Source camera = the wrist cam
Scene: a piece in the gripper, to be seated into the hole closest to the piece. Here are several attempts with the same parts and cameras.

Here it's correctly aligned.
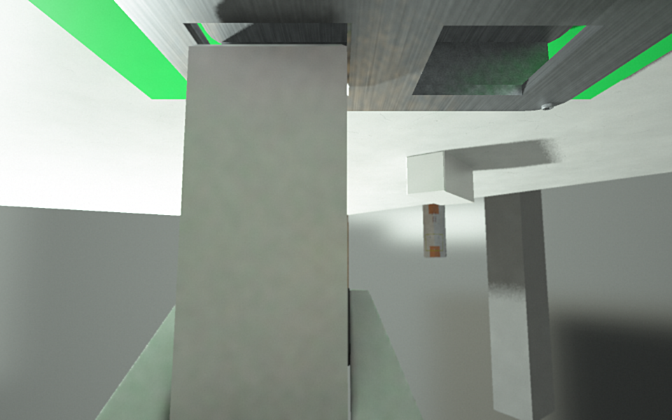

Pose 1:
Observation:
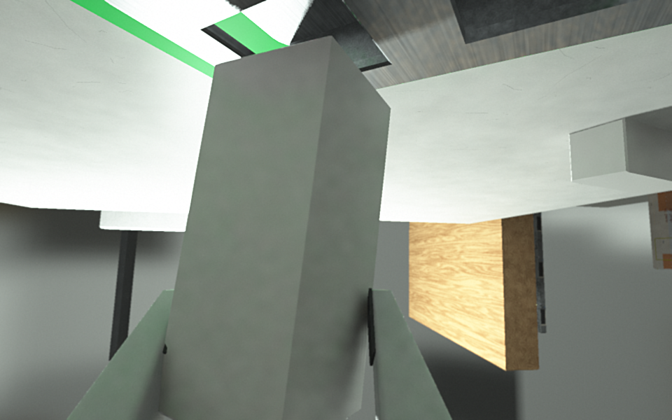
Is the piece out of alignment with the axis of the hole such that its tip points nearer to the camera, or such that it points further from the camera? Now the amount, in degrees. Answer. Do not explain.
1° further

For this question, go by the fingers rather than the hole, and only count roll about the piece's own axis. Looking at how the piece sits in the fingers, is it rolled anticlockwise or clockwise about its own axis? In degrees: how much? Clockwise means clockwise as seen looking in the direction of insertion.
29° anticlockwise

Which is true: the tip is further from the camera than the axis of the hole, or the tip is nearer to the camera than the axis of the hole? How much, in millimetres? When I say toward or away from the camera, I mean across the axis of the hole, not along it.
3 mm further

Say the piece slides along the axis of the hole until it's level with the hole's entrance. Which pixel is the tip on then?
[310, 55]

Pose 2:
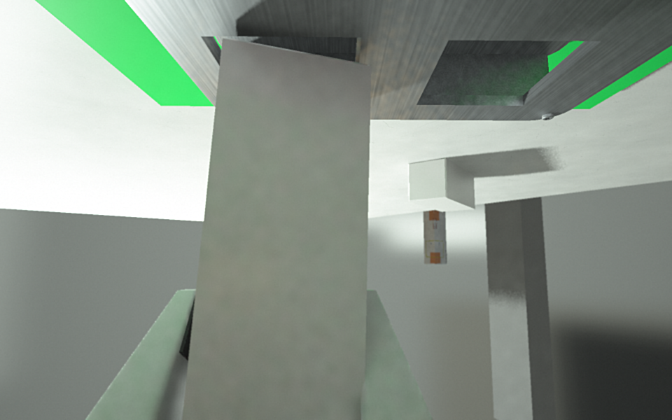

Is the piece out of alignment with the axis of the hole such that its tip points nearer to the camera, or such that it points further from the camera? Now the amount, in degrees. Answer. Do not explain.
3° further

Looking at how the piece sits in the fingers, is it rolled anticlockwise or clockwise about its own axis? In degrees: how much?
15° clockwise

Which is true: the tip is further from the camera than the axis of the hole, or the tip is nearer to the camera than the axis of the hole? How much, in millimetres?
0 mm

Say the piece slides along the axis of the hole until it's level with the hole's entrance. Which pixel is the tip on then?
[292, 77]

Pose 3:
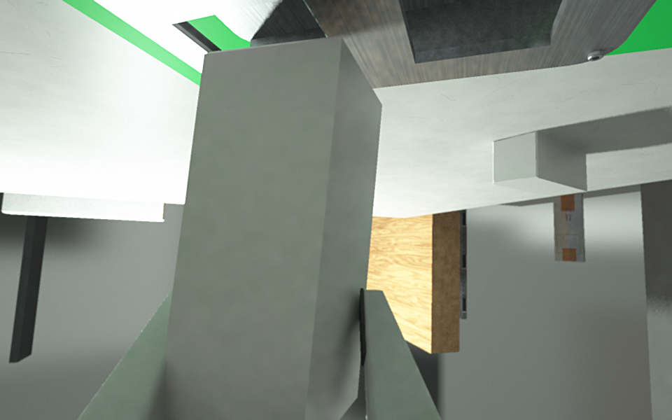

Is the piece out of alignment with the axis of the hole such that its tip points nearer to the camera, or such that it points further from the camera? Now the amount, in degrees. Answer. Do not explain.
1° nearer

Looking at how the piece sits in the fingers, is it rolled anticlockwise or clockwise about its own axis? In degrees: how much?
20° anticlockwise

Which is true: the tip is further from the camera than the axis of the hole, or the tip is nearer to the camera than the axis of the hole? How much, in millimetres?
10 mm nearer

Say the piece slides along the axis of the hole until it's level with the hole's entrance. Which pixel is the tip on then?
[305, 38]
